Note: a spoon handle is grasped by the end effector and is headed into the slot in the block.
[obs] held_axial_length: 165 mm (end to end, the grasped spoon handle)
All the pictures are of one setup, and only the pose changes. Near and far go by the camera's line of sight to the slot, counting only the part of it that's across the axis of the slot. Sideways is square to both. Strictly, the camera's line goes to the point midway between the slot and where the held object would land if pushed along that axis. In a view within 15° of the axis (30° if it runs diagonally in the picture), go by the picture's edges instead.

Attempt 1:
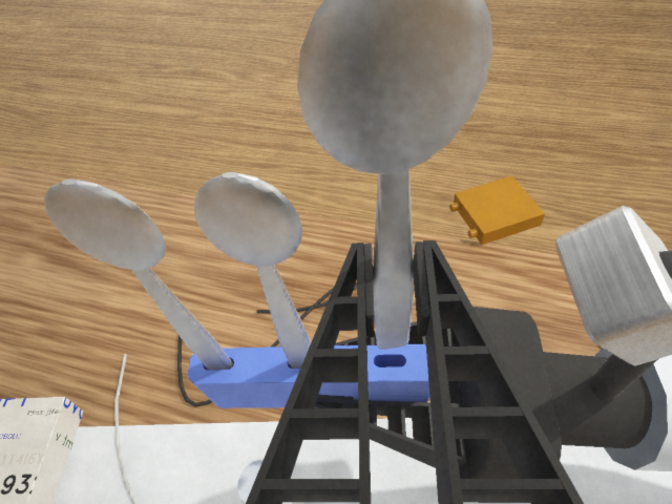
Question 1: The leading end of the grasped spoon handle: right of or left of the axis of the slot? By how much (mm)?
right, 1 mm

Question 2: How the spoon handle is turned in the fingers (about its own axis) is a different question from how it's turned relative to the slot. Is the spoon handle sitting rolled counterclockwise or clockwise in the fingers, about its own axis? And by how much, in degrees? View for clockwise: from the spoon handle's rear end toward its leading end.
counterclockwise, 8.5°

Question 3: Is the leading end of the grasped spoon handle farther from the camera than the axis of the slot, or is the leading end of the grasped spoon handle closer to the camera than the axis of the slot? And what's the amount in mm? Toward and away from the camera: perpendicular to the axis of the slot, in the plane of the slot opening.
closer, 2 mm

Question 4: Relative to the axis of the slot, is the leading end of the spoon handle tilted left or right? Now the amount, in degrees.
right, 0.8°
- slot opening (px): [389, 360]
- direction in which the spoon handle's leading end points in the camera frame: [0.10, 0.43, 0.90]

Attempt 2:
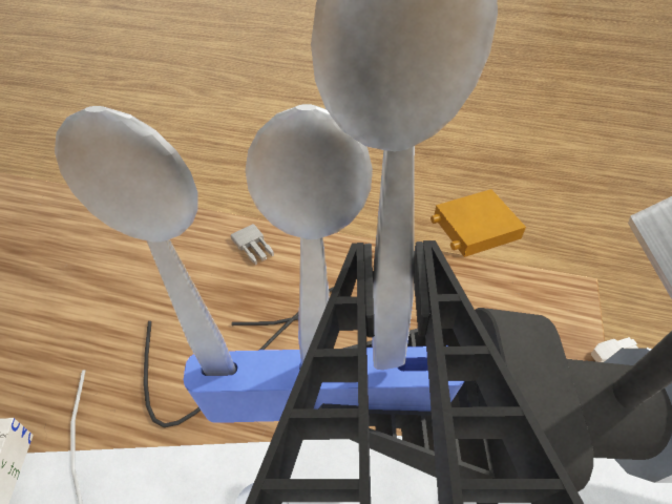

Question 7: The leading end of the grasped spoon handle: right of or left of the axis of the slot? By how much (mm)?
left, 9 mm

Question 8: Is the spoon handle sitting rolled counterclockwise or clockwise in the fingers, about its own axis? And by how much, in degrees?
counterclockwise, 9.0°

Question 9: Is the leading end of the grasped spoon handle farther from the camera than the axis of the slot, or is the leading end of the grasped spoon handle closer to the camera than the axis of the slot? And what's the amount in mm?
closer, 6 mm

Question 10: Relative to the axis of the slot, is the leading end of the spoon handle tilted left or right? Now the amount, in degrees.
right, 3.8°
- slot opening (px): [414, 364]
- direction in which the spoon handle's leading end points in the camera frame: [0.07, 0.52, 0.85]
